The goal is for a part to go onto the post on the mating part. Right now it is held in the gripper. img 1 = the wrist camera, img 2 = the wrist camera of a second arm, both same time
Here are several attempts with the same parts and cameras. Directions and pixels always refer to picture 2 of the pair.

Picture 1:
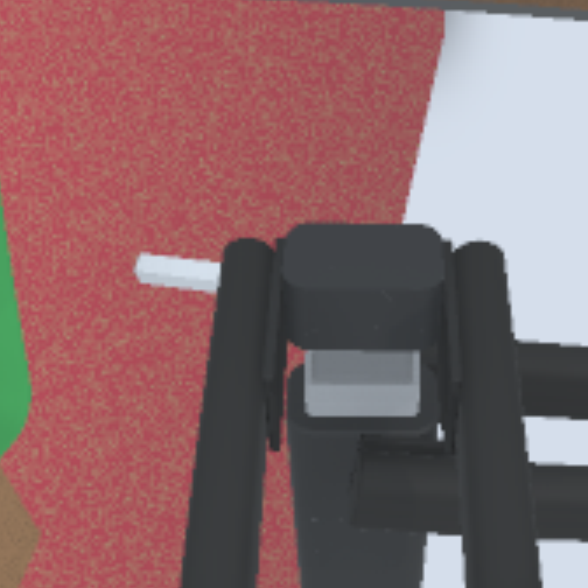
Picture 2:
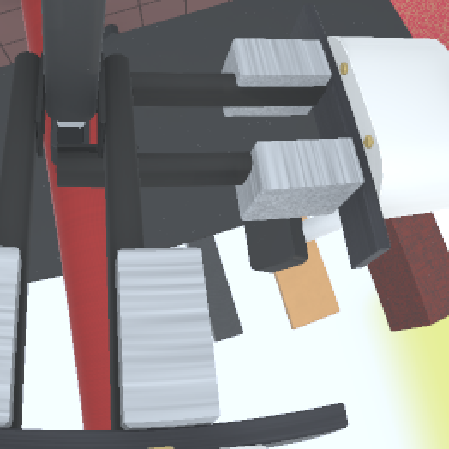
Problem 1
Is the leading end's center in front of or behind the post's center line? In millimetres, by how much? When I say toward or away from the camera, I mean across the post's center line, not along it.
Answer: 0 mm

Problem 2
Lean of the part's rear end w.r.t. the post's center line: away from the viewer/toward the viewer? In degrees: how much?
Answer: 0°

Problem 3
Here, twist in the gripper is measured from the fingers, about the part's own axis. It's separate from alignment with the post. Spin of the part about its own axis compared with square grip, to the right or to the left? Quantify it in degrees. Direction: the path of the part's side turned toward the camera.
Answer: 0°

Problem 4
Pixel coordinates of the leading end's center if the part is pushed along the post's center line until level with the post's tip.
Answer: [71, 103]

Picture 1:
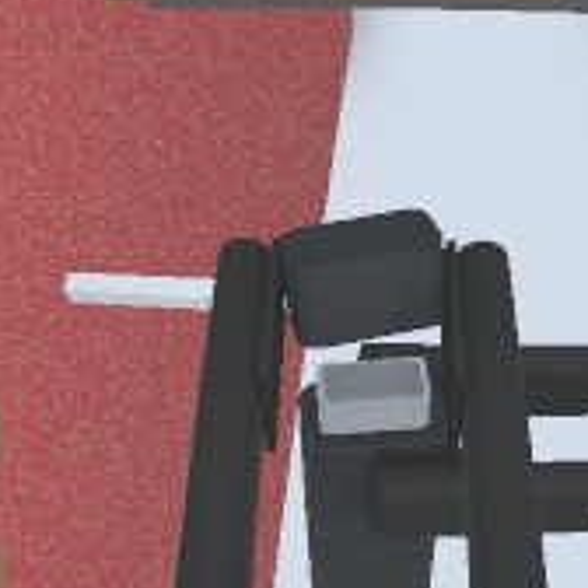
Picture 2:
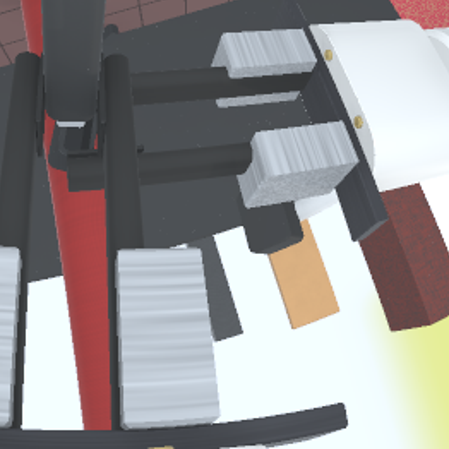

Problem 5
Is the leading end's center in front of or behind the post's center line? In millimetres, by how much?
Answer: 1 mm behind

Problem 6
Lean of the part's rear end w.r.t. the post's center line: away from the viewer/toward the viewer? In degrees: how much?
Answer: 4° away

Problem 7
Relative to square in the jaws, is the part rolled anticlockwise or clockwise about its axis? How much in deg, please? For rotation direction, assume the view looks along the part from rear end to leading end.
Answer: 13° anticlockwise

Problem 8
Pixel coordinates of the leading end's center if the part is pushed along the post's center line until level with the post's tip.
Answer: [80, 100]

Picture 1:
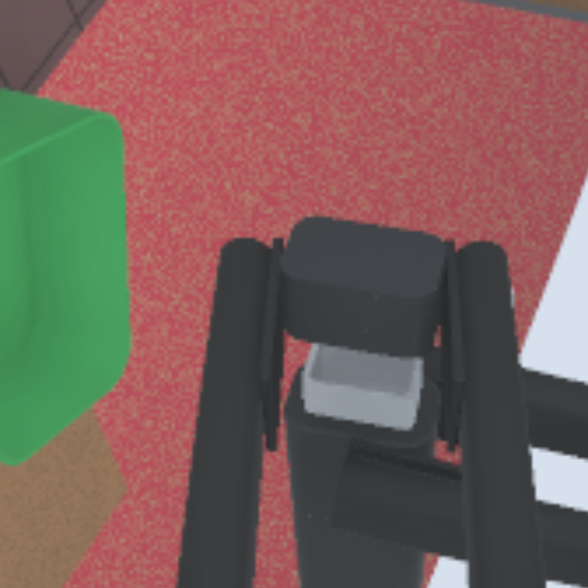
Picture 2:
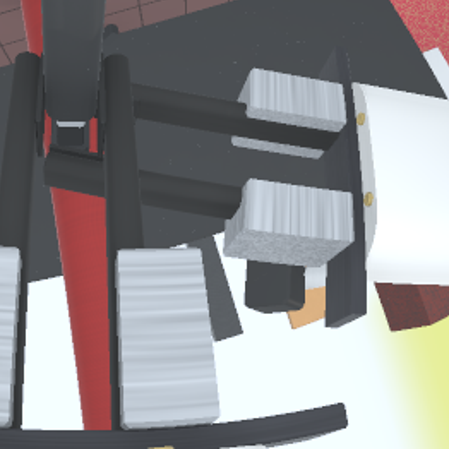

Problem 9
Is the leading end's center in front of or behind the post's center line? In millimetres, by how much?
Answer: 0 mm

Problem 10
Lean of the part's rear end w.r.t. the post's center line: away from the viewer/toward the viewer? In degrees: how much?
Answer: 0°

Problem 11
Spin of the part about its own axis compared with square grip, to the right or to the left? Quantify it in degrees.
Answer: 12° right

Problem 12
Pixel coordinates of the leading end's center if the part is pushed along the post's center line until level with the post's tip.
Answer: [71, 103]
